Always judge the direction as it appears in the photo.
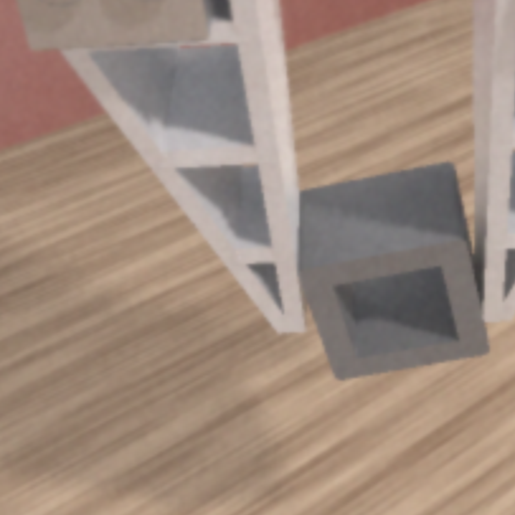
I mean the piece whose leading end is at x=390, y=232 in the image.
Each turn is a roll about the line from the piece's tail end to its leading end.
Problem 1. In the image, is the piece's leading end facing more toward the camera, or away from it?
away
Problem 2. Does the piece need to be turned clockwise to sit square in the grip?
yes
